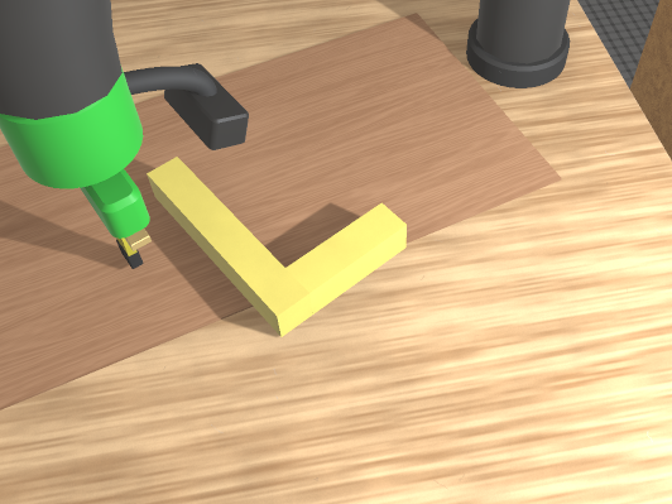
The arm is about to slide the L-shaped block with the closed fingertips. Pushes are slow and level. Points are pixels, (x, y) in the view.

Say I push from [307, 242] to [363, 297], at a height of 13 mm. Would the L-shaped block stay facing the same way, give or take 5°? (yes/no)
no
